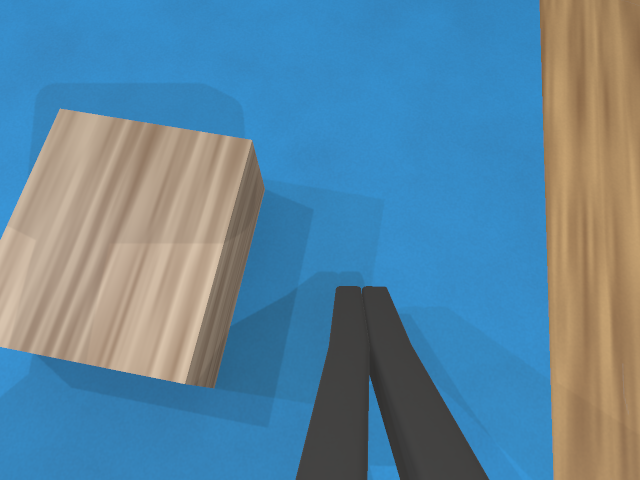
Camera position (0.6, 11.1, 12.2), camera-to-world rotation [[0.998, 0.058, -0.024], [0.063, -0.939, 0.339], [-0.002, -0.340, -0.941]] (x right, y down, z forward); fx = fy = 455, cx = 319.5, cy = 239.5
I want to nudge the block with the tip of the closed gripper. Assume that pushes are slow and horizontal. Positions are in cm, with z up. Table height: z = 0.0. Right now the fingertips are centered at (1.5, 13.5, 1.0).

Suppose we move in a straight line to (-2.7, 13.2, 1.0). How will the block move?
It slides, and turns clockwise by about 15° (seen from above).

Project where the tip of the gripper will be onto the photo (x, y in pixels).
(192, 306)

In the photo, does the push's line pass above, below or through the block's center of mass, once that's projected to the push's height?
Below it
